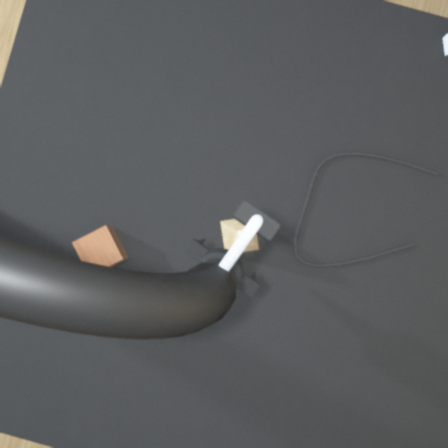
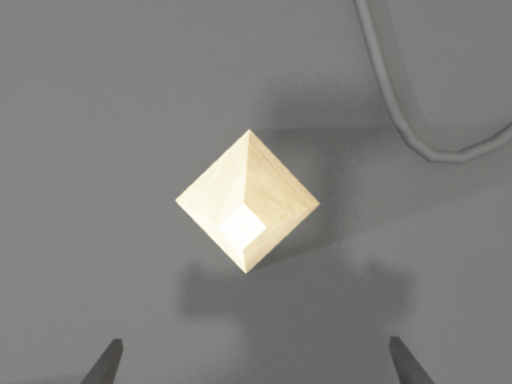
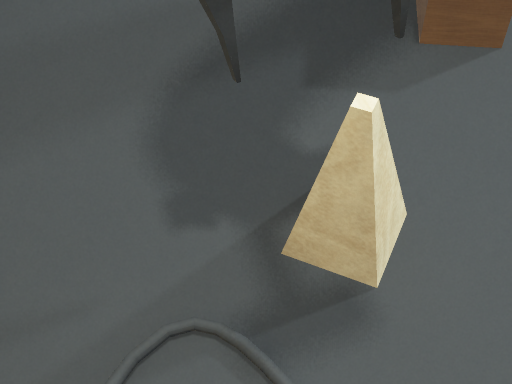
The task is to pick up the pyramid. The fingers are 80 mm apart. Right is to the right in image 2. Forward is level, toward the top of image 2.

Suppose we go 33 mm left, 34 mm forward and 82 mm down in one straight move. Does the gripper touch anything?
Yes
